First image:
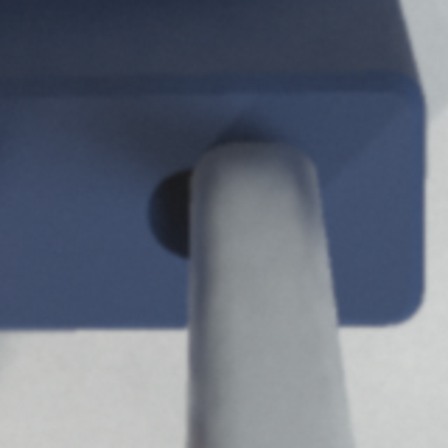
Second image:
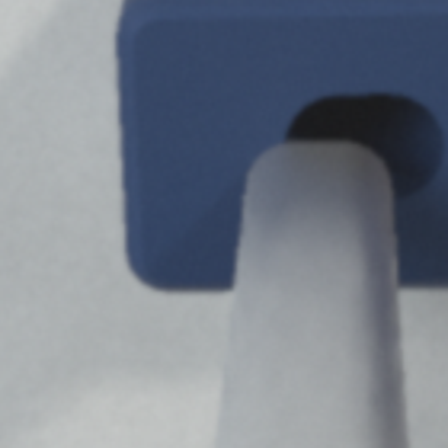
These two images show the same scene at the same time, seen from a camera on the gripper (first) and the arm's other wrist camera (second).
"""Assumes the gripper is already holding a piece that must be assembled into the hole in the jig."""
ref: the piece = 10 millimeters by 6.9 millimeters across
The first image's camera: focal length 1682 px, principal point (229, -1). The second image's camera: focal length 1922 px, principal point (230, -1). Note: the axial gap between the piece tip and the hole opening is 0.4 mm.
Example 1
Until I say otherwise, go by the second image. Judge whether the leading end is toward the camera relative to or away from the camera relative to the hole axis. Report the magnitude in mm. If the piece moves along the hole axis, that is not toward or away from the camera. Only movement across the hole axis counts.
away, 3 mm
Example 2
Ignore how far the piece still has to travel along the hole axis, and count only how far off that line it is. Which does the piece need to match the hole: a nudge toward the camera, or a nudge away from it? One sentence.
It needs a nudge toward the camera.
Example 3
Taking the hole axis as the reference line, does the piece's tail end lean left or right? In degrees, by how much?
left, 2 deg
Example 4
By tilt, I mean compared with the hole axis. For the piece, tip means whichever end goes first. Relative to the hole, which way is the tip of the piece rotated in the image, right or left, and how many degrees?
Right, 2 degrees
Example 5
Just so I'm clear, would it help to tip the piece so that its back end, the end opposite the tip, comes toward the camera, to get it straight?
No
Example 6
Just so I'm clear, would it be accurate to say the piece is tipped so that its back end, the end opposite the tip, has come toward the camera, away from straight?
Yes
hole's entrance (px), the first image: (215, 214)
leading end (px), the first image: (254, 182)
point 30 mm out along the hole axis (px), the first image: (201, 410)
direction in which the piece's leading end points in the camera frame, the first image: [-0.01, -0.33, 0.94]
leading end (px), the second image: (318, 188)
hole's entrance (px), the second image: (363, 148)
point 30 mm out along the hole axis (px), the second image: (388, 363)
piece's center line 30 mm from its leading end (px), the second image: (313, 394)
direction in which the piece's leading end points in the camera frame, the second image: [0.05, -0.28, 0.96]
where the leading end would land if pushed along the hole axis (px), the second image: (318, 186)
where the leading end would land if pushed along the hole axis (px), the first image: (254, 180)
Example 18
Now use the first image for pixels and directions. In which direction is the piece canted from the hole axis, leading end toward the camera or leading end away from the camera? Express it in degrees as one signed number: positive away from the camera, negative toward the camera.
-2
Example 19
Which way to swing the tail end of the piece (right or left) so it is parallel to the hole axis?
left
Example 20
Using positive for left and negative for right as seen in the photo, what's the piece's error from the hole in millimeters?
-3 mm
